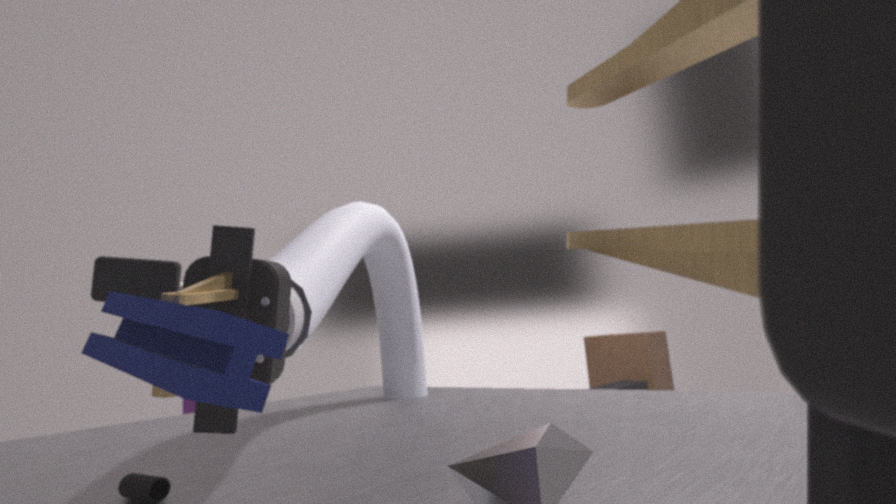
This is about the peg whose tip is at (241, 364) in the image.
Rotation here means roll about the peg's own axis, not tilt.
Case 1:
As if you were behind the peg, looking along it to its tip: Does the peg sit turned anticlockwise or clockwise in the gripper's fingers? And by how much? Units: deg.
17° anticlockwise

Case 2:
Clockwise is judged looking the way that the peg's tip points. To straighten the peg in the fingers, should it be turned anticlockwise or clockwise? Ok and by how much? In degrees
17° clockwise

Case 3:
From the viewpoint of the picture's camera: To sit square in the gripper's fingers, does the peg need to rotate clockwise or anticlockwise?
Anticlockwise
